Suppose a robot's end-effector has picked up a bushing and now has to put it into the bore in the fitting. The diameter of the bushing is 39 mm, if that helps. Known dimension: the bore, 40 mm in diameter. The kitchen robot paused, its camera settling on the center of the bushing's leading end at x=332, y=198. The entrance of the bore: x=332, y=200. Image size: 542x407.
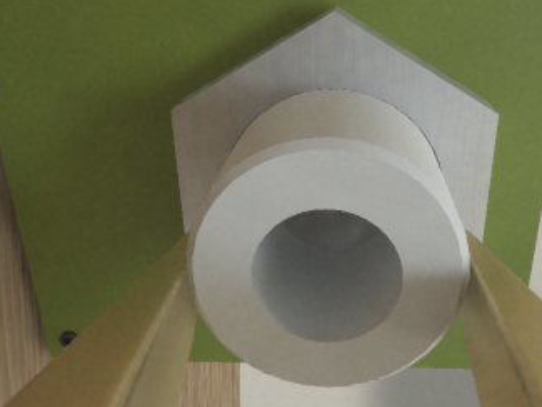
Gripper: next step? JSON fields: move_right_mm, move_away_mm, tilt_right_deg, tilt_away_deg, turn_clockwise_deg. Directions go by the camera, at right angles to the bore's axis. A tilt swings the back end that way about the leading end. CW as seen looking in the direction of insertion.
{"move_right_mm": 0.0, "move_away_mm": 0.5, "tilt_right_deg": 0, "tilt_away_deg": 0, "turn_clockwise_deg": 0}
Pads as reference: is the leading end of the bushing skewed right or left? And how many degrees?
2 degrees right
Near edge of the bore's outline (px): x=343, y=89
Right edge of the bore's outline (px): x=442, y=210
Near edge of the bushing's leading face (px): x=343, y=89
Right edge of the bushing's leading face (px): x=440, y=208
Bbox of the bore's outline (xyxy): [222, 89, 444, 295]
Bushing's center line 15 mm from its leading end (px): x=330, y=233
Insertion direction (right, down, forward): [0.04, -0.45, 0.89]
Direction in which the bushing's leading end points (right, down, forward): [0.03, -0.45, 0.89]
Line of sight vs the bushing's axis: 22 degrees
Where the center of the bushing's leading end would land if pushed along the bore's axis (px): x=332, y=198
